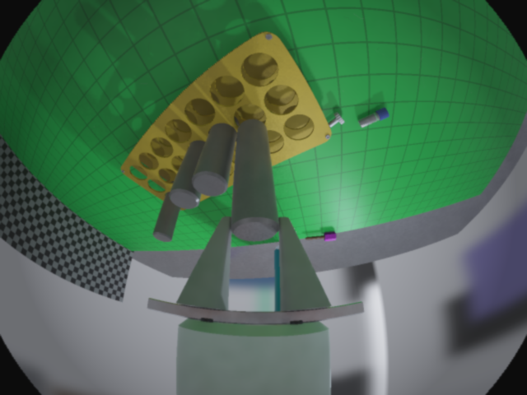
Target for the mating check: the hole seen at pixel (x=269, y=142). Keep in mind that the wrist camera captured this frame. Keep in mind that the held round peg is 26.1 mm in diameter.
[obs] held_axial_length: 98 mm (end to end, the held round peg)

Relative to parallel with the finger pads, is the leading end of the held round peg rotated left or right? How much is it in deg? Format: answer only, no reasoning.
left, 3°
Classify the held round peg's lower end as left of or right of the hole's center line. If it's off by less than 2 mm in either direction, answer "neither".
left
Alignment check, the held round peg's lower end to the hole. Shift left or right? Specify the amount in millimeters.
right, 15.8 mm
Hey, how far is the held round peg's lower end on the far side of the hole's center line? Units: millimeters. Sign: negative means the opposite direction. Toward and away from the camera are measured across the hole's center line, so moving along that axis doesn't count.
-14.8
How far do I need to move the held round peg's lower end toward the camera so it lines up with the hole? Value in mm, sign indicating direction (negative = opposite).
-14.8
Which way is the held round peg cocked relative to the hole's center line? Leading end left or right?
left
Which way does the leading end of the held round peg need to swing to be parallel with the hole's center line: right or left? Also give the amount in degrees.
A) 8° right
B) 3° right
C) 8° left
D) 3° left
B
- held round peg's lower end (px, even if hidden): (252, 130)
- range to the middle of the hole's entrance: 17.7 cm
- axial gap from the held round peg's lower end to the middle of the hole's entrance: 3.1 mm
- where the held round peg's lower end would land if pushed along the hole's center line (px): (252, 129)
